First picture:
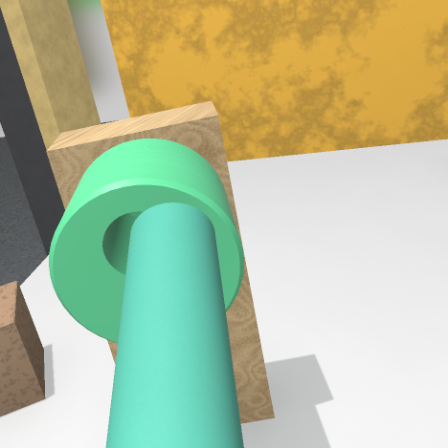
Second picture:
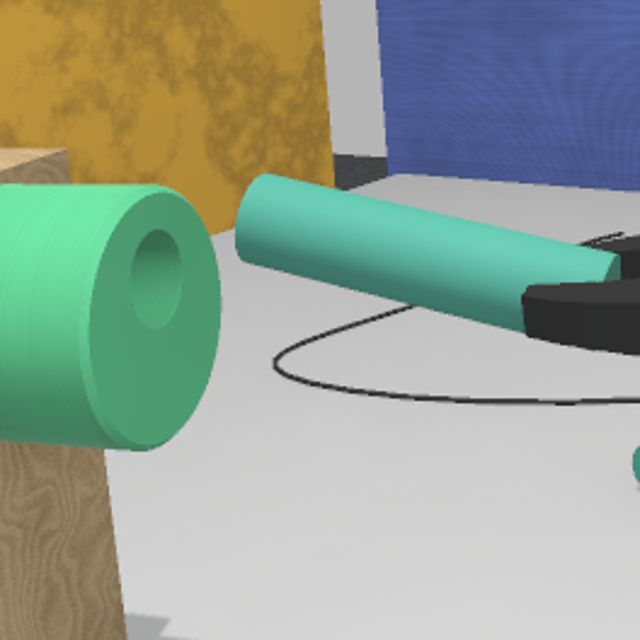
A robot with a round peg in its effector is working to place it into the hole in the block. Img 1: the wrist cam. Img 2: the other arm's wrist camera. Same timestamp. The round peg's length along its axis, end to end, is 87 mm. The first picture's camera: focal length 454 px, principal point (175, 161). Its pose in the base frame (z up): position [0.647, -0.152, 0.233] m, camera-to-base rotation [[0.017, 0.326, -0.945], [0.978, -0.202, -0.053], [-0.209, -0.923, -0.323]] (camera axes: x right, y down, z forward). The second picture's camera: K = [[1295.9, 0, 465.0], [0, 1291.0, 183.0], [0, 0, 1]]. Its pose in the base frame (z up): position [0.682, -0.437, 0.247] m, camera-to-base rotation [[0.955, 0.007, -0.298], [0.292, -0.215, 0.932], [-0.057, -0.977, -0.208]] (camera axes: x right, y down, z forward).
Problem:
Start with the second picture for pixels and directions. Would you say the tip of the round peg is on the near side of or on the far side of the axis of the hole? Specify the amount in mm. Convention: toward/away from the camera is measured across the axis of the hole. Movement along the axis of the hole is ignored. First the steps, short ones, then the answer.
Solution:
The second picture: tip at (257, 218), hole at (157, 279)
The first picture: tip at (172, 237), hole at (140, 245)
Let g be the gap along the axis, d the offset away from the second picture's camera, and s the offset downward in the second picture
s ≈ -15.2 mm
In the second picture it looks 22.8 mm out along the axis: 0.86 g + 0.51 d + 0.01 s = 22.8
In the first picture it looks 8.2 mm across the axis (right is positive): 1.0 d + 0.06 s = 8.2
Solving: g = 21.3 mm, d = 9.1 mm
So: 9.1 mm to the far side

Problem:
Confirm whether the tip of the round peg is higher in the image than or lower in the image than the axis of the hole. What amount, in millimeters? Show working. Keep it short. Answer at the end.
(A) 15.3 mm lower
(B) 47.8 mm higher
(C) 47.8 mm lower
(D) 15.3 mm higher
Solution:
Tip at (257, 218), hole at (157, 279)
Gap along the axis ≈ 21.4 mm
Pushed straight in, it lands at (178, 216)
Its miss has a component of 62.9 px toward the top of the picture
Scale that way ≈ 4.12 px/mm
Offset = 62.9 / 4.12 = 15.3 mm
So: D

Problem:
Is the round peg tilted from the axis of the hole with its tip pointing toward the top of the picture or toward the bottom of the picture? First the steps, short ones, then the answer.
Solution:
Tip at (257, 218)
50 mm back along its center line: (450, 265)
If it were straight, that would be at (455, 221)
The difference has a component of 43.7 px toward the bottom of the picture
At about 4.35 px/mm, that's 43.7 / 4.35 = 10.0 mm
Its back end leans asin(10.0 / 50) = 12° that way, so its tip points toward the top of the picture
So: up

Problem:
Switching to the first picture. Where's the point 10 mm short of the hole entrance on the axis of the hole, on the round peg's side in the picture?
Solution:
(138, 262)

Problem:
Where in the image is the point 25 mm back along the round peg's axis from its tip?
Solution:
(173, 313)

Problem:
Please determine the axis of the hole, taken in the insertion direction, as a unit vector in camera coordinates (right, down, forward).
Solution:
[-0.02, -0.33, 0.95]

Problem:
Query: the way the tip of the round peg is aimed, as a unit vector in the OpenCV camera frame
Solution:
[-0.01, -0.51, 0.86]

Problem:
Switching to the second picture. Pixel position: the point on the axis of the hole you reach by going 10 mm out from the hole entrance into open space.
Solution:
(194, 280)

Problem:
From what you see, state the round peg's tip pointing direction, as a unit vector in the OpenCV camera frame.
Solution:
[-0.93, -0.21, 0.30]

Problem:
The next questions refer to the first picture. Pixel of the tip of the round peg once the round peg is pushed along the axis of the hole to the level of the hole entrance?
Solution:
(171, 203)
